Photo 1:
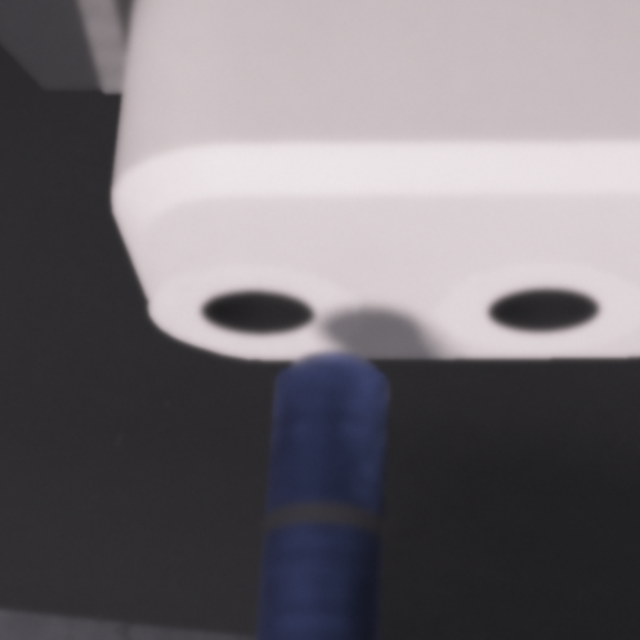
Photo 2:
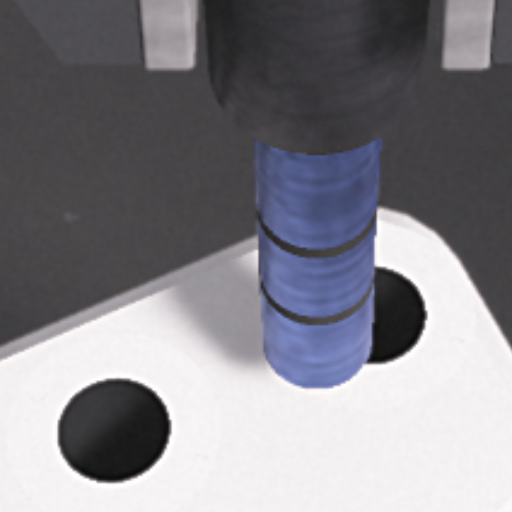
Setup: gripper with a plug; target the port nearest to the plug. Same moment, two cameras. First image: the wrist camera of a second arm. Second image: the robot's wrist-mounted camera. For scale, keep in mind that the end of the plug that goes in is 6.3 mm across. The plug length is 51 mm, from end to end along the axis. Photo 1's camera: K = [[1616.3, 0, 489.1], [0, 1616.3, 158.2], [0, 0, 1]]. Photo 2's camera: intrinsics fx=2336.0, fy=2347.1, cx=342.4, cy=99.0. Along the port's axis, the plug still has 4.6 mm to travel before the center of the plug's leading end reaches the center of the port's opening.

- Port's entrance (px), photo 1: [257, 312]
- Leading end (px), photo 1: [333, 367]
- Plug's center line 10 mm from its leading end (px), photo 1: [323, 540]
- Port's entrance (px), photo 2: [371, 315]
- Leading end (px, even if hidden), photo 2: [317, 347]
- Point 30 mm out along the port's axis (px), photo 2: [368, 38]
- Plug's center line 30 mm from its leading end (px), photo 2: [316, 61]
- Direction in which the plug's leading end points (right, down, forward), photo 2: [-0.01, 0.54, 0.84]
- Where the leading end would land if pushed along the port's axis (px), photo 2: [318, 382]
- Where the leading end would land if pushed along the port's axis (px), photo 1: [335, 293]
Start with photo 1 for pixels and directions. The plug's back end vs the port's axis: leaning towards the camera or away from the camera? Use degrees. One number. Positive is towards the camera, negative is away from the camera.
0
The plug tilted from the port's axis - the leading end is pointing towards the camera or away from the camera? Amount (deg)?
0°
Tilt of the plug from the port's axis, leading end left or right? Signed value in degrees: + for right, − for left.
+1
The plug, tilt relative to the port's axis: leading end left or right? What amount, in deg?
Right, 1°
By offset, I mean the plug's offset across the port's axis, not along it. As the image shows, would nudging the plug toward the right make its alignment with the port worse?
Yes
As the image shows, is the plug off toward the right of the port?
Yes
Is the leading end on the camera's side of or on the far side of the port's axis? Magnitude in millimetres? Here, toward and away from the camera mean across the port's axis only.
Camera's side, 3.1 mm
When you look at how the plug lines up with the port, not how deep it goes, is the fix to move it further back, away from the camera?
Yes
